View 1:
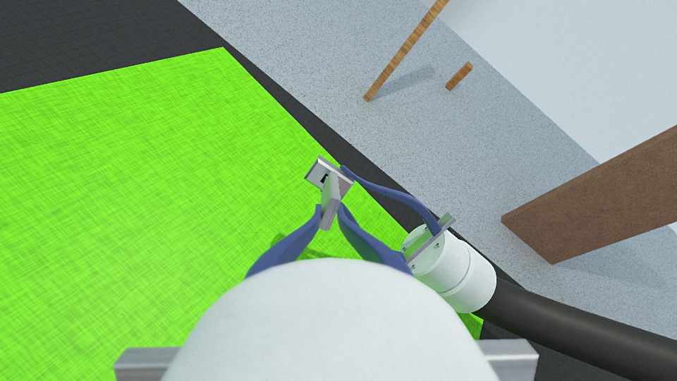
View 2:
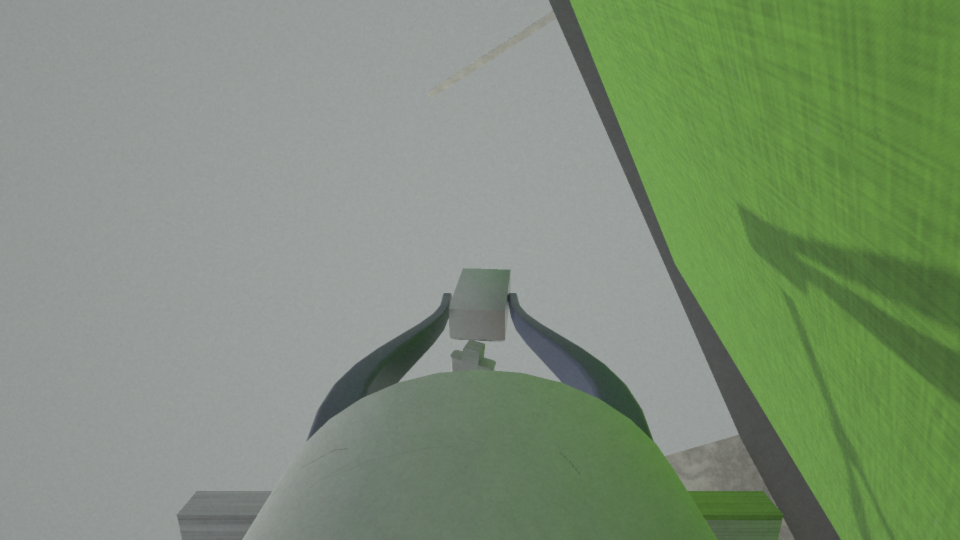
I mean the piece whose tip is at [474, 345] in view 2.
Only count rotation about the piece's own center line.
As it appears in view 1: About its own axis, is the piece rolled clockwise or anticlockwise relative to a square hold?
Clockwise
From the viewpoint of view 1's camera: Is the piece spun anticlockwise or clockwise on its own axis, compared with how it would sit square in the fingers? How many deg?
Clockwise, 22°
